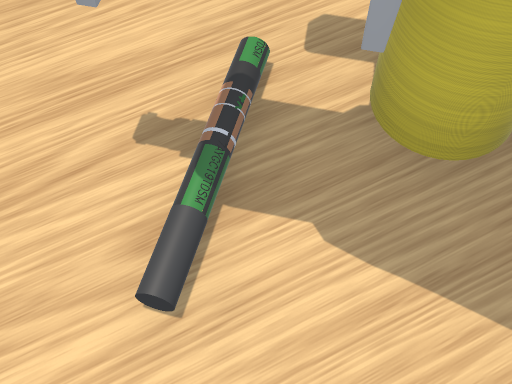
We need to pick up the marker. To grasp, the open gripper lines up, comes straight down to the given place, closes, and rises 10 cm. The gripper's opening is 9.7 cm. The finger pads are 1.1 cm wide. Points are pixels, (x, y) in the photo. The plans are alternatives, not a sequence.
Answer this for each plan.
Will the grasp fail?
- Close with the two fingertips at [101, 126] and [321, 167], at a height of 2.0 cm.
Yes.
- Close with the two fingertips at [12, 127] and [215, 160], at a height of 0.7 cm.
Yes.
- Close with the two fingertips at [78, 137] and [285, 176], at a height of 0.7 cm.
No.
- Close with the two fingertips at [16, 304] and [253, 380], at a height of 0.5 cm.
Yes.
